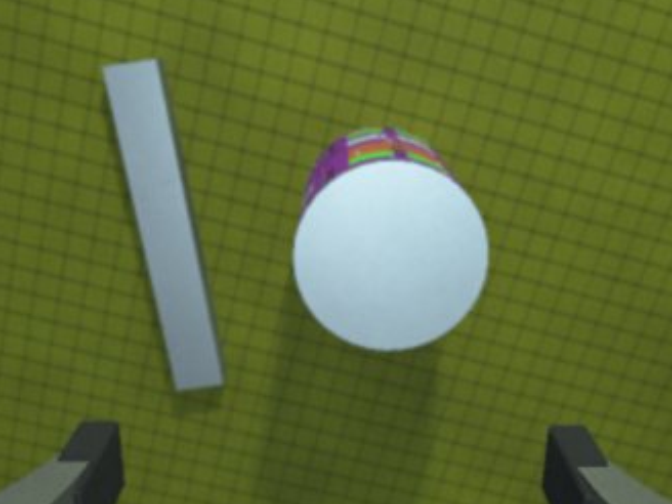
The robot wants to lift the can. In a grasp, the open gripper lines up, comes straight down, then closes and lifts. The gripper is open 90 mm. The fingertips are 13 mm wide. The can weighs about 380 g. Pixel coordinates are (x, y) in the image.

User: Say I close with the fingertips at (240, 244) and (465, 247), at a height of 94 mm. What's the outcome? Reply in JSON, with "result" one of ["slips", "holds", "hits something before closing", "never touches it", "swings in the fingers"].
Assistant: {"result": "hits something before closing"}
